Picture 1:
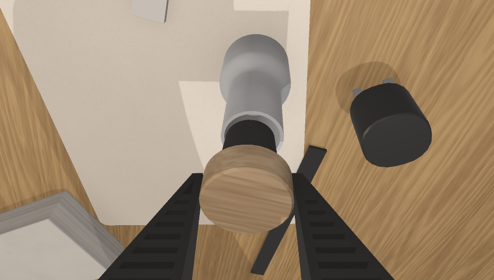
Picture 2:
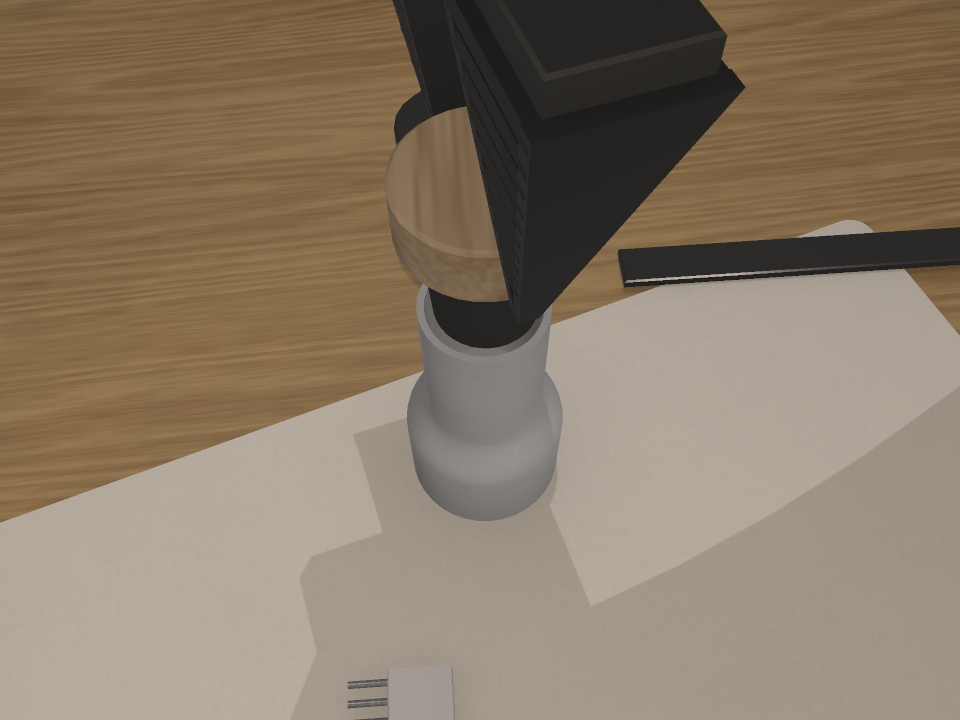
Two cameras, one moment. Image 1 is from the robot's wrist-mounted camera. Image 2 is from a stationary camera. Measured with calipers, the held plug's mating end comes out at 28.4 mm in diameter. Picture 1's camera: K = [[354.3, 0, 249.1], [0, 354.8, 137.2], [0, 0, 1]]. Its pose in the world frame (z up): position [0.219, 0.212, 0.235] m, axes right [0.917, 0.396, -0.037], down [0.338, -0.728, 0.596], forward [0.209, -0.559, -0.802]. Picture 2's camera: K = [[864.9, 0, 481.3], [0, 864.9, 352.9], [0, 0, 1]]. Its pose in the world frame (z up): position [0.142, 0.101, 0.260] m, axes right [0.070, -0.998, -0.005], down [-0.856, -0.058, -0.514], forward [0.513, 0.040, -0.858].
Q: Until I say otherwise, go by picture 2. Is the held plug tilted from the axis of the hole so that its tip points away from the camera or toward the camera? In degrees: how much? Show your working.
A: If it were straight, the held plug would be seen about 34° from end-on
It's seen about 34° from end-on
Its back end leans 34 - 34 = 0°
Answer: 0 degrees
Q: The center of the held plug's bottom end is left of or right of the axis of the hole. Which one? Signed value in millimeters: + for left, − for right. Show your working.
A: Tip at [485, 302], hole at [484, 304]
Gap along the axis ≈ 2.1 mm
Pushed straight in, it lands at [485, 307]
Its miss has a component of 1.5 px right
Scale that way ≈ 4.14 px/mm
Offset = 1.5 / 4.14 = 0.4 mm
Answer: -0.4
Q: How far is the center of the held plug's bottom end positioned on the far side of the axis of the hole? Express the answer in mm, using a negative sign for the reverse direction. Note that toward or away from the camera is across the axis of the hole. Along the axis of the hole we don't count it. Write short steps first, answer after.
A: Picture 2: tip at [485, 302], hole at [484, 304]
Picture 1: tip at [250, 140], hole at [252, 137]
Let g be the gap along the axis, d the offset away from picture 2's camera, and s the offset to the right in picture 2
s ≈ 0.4 mm
In picture 2 it looks 0.4 mm out along the axis: 0.56 g + 0.83 d = 0.4
In picture 1 it looks -1.0 mm across the axis (right is positive): 0.96 d - 0.29 s = -1.0
Solving: g = 2.1 mm, d = -0.9 mm
Answer: -0.9
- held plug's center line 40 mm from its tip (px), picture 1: [246, 196]
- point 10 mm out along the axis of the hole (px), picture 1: [251, 149]
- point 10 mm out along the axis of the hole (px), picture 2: [484, 280]
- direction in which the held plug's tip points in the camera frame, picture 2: [0.01, 0.51, 0.86]
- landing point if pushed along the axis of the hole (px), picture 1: [250, 137]
